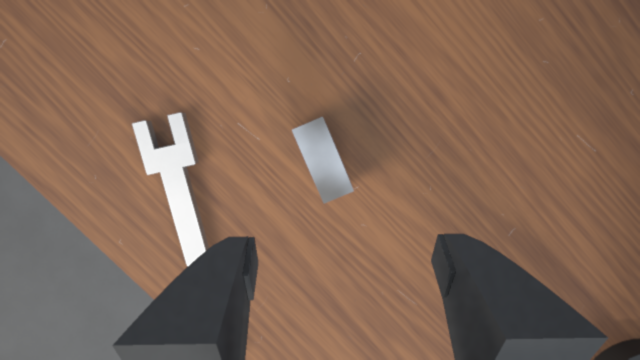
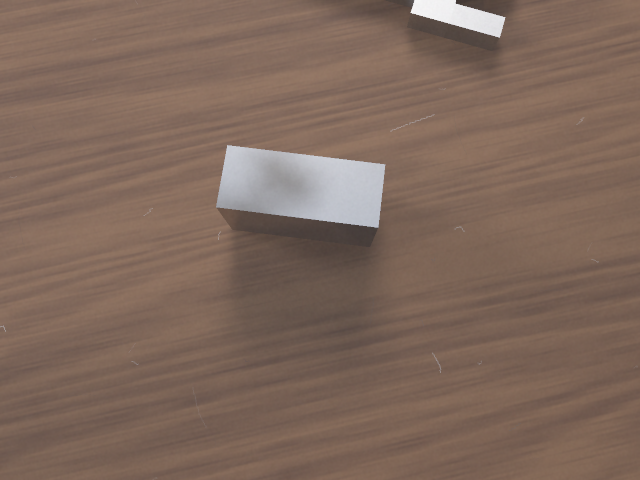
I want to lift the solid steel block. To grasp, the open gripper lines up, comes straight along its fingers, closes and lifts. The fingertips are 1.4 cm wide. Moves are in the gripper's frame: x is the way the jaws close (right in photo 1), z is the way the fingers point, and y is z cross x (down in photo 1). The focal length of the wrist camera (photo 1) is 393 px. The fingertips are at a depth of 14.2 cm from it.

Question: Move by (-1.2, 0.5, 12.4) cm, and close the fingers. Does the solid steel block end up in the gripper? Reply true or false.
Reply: false
